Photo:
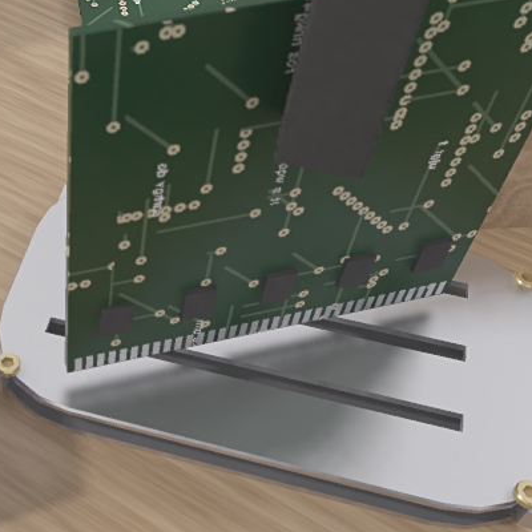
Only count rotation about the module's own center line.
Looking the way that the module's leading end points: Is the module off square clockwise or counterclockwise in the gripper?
counterclockwise
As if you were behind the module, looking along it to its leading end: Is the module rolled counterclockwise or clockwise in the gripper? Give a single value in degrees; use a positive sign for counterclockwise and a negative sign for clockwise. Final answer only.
31
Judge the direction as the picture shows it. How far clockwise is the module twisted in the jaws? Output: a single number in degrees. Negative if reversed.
-31
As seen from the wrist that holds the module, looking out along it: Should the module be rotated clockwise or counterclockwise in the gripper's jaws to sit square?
clockwise
